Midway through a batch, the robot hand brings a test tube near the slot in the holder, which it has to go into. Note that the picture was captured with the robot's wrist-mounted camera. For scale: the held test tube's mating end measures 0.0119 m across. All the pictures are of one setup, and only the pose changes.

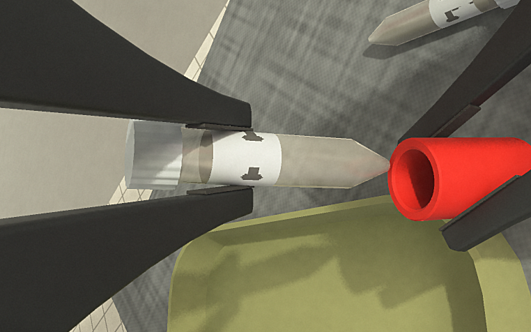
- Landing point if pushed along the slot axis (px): (387, 165)
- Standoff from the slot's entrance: 0 mm

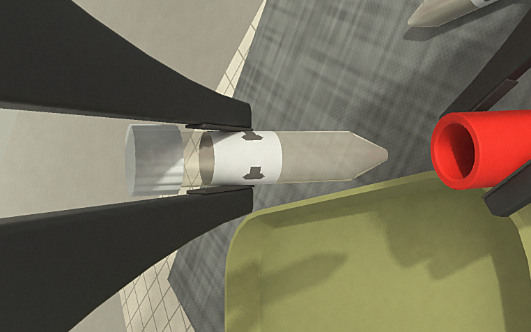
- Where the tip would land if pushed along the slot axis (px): (439, 151)
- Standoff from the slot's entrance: 16 mm
